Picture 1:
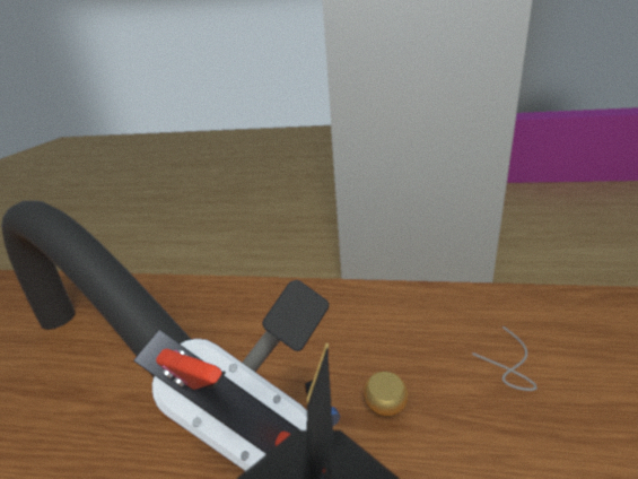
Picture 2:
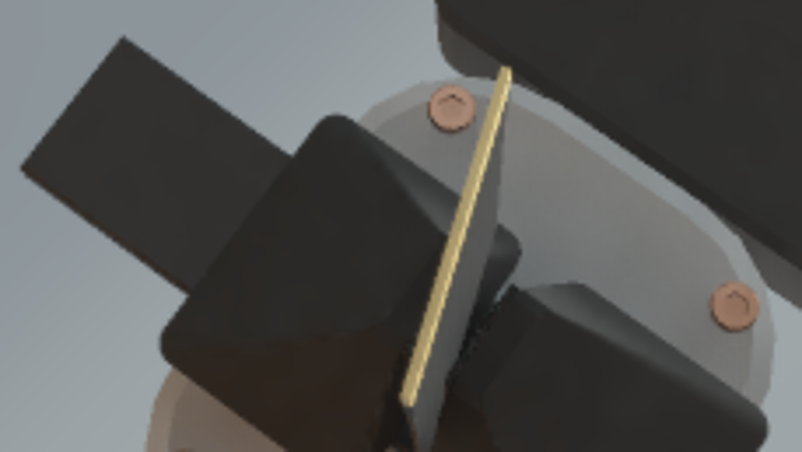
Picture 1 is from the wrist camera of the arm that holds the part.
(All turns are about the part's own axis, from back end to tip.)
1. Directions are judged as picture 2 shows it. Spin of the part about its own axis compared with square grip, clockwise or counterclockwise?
Counterclockwise
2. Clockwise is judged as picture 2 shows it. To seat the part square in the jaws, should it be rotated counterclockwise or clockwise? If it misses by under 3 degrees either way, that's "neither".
Clockwise
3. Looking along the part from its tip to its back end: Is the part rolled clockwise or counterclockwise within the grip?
Counterclockwise
